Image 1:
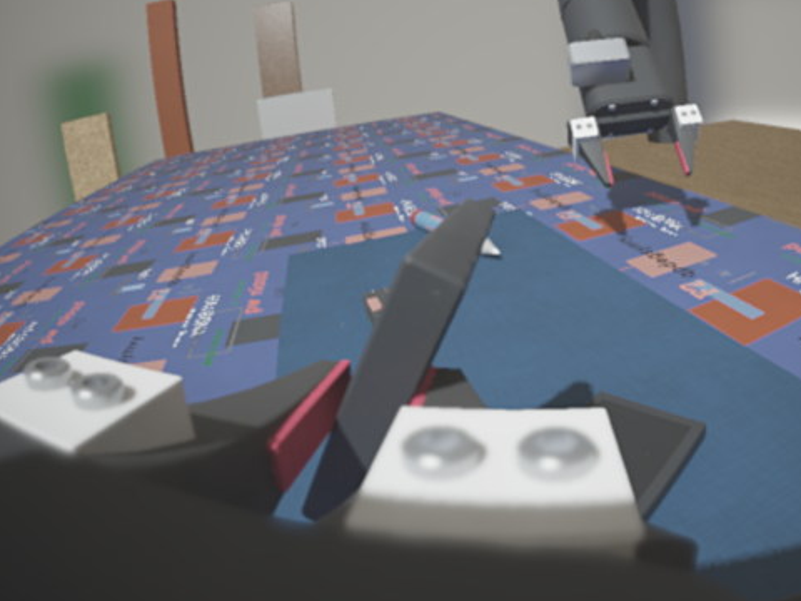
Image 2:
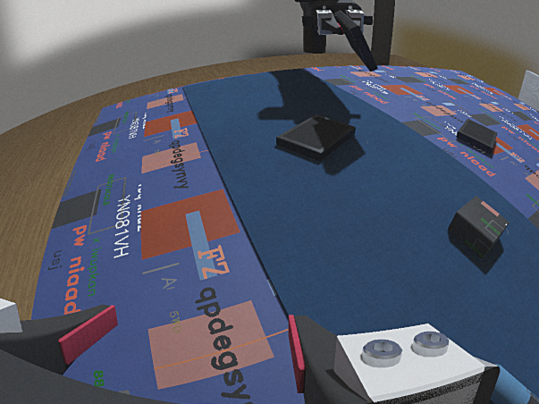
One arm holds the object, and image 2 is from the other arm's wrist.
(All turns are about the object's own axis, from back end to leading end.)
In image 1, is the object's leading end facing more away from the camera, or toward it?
away
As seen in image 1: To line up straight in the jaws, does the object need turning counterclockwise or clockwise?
counterclockwise
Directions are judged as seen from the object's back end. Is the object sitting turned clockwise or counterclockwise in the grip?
clockwise
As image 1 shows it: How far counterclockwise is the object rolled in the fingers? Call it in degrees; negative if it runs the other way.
-26
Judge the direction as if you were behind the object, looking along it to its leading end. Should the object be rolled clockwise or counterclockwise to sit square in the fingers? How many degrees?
counterclockwise, 26°
